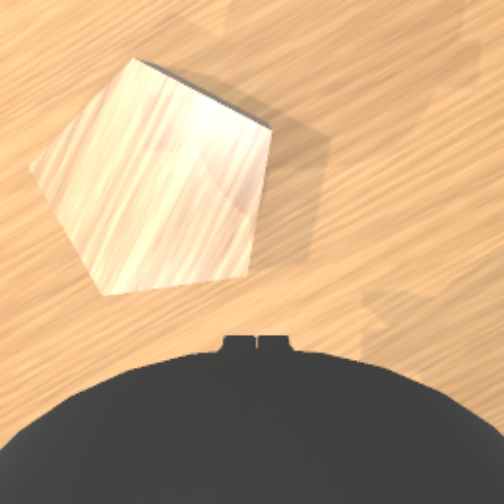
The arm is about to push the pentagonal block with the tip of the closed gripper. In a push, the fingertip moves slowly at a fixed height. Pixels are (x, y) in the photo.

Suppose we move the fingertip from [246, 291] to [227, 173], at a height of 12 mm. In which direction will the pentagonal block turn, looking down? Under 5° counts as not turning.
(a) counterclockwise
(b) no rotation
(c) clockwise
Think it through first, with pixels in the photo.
In the photo, it goes mostly up.
The center of mass is at [166, 178]. Projected to the push's height, it's at [170, 174].
The push's line passes right of the center of mass.
Pushing up, right of the center of mass, turns it counterclockwise.
Answer: a
